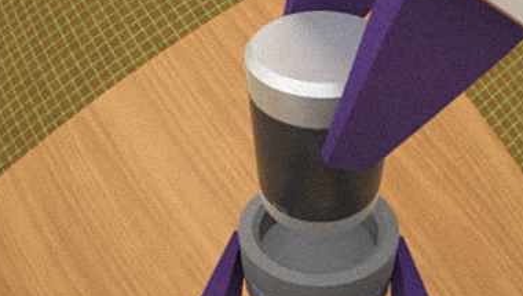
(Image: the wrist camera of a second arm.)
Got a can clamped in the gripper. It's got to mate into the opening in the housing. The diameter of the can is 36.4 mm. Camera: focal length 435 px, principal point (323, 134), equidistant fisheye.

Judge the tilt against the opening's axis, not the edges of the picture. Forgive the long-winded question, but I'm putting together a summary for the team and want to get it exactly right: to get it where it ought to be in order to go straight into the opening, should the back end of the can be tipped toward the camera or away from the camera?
Away

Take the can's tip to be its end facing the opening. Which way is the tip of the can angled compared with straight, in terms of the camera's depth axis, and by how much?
Away from the camera, 12°

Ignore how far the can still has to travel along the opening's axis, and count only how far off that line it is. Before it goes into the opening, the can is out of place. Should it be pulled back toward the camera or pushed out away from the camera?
Pulled back
